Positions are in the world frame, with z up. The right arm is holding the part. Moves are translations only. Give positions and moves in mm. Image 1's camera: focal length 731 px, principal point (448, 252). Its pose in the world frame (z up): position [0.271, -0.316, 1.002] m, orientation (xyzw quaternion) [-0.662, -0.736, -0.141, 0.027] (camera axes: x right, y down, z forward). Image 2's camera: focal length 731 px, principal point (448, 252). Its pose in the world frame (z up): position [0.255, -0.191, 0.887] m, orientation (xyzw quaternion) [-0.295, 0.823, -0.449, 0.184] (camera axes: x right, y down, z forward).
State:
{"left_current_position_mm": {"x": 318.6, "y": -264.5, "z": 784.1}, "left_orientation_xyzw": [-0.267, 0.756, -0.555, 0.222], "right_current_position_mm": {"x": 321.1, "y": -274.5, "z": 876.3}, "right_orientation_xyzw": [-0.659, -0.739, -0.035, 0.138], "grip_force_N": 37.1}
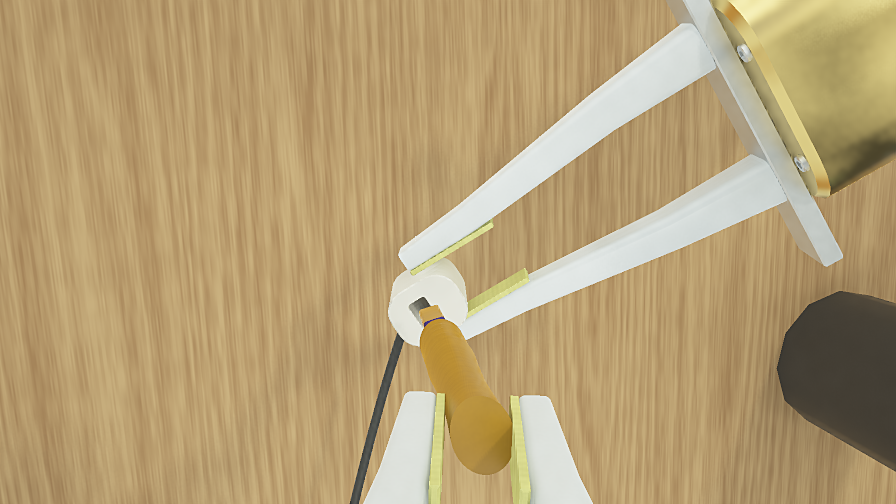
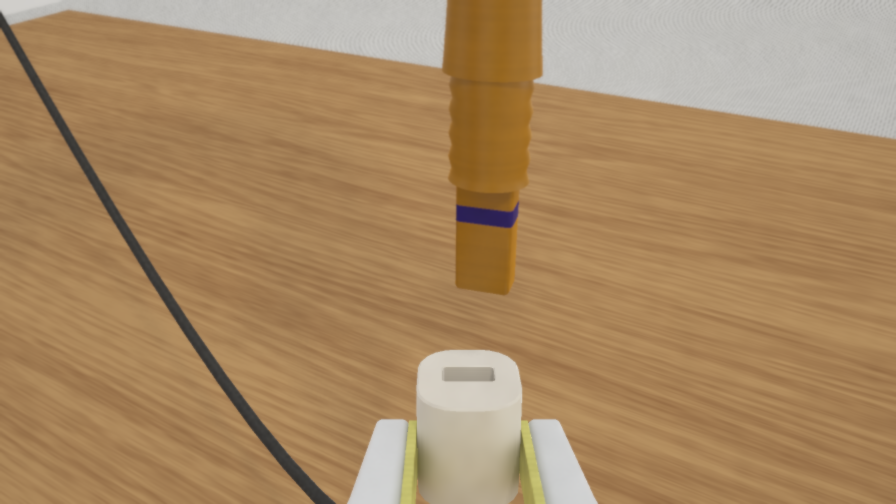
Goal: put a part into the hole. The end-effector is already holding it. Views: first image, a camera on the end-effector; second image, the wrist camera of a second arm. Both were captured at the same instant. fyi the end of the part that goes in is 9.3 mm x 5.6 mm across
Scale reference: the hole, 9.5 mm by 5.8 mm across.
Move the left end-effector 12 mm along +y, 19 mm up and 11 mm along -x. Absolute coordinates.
{"x": 307.6, "y": -252.5, "z": 803.1}
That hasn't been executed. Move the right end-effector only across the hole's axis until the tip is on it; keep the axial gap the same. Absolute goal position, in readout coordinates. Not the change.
{"x": 326.0, "y": -276.4, "z": 875.3}
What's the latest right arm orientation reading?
[-0.659, -0.739, -0.035, 0.138]
